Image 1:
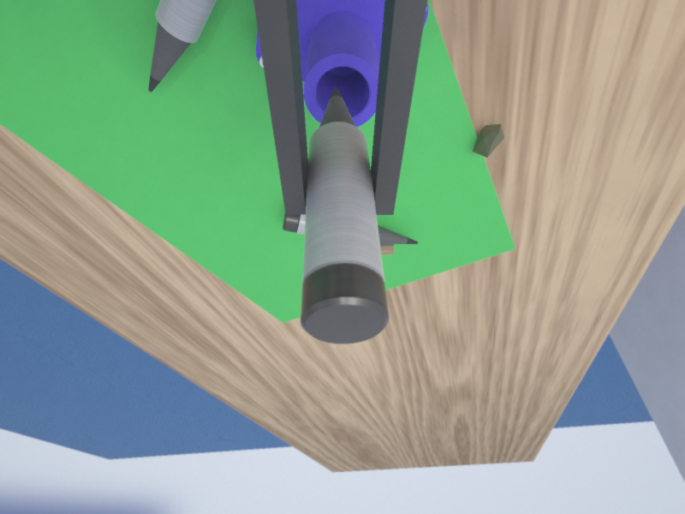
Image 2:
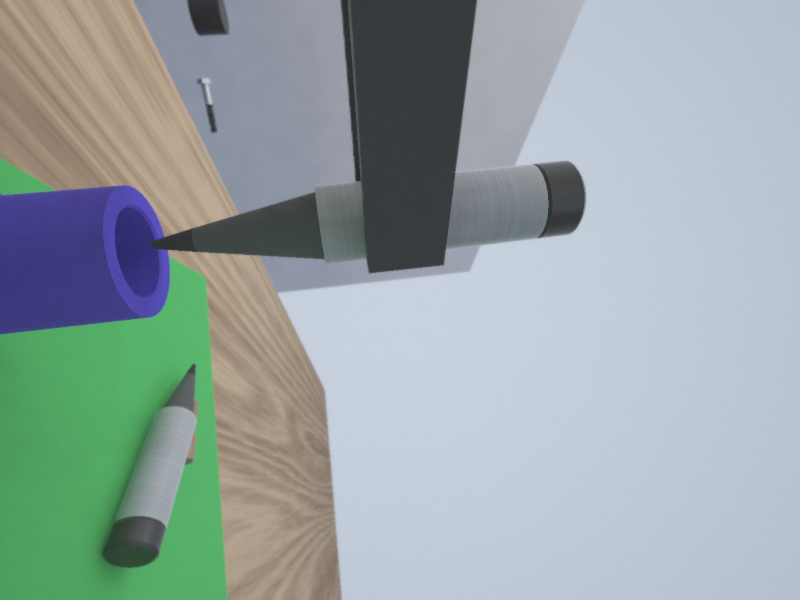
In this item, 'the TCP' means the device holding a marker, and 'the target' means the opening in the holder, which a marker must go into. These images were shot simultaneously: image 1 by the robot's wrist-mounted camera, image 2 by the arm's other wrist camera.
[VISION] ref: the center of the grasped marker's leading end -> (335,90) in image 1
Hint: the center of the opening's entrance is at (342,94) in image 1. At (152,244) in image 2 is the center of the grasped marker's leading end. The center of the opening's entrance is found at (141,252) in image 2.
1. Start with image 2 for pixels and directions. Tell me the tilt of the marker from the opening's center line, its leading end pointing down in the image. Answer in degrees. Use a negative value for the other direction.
+1

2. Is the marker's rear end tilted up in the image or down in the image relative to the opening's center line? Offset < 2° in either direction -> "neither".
neither

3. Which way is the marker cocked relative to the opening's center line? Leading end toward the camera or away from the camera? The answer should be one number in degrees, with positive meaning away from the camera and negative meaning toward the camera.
-1

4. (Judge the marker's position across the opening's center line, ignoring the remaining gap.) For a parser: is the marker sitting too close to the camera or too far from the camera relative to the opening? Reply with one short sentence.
It is too close to the camera.

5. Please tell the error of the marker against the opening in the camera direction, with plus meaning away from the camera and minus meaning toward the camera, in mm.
-4.6 mm
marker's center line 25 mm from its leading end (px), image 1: (337,126)
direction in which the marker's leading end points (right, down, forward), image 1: [-0.03, -0.77, 0.64]
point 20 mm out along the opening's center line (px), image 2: (229,244)
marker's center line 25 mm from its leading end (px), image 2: (266,232)
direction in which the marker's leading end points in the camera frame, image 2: [-0.98, 0.14, -0.13]
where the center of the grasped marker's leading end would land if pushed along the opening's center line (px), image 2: (130,247)
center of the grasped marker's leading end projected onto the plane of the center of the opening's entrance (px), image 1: (336,84)
